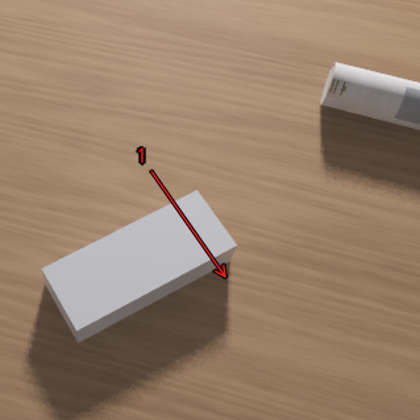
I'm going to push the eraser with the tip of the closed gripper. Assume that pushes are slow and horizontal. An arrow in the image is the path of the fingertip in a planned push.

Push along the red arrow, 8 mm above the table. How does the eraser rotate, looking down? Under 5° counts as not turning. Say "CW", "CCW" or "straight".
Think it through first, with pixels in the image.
The push goes from [151, 171] to [225, 276].
In the image, it goes mostly down.
The center of mass is at [138, 264].
The push's line passes right of the center of mass.
Pushing down, right of the center of mass, turns it clockwise.
Answer: CW
